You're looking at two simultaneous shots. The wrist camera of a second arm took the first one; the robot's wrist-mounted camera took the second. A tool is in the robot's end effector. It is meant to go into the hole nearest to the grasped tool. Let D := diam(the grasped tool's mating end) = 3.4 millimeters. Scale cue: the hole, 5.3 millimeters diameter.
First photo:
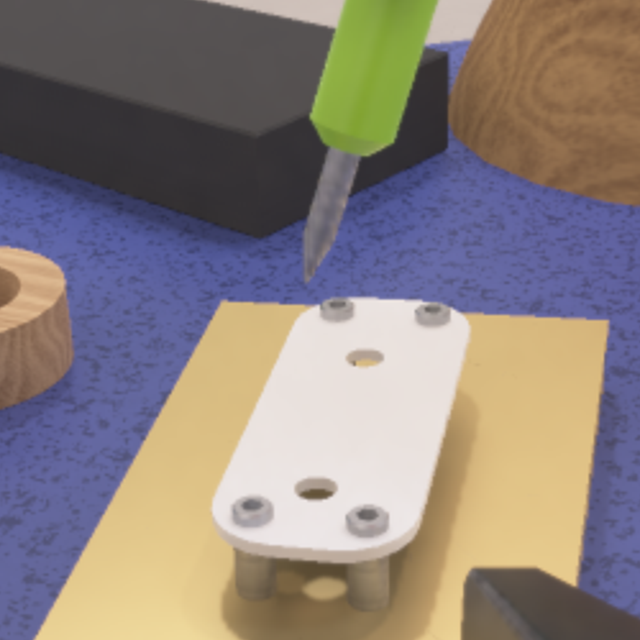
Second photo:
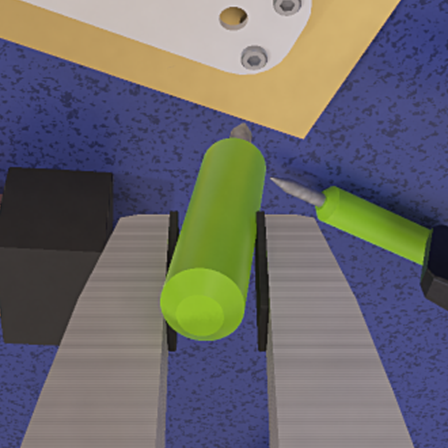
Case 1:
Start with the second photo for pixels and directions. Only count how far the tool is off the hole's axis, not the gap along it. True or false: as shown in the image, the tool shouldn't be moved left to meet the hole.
False

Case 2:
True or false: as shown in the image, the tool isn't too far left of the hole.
True

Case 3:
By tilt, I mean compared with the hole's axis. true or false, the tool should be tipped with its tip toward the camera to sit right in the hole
true

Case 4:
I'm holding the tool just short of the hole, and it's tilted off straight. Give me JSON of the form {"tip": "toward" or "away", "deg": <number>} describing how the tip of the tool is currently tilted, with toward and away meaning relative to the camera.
{"tip": "away", "deg": 21}

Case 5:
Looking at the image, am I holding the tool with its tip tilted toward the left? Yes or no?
No

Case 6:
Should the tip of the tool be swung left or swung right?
It should be swung left.

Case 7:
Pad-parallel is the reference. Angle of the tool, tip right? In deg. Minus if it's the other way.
+6
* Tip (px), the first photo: [305, 282]
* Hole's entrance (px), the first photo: [316, 488]
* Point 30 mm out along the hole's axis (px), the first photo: [308, 253]
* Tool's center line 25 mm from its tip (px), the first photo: [376, 50]
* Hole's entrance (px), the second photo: [233, 18]
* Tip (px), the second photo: [243, 124]
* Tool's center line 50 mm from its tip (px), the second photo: [205, 292]
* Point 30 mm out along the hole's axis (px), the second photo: [235, 132]
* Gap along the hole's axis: 27 mm
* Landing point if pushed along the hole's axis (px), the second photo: [240, 22]
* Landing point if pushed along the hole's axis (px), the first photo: [312, 495]
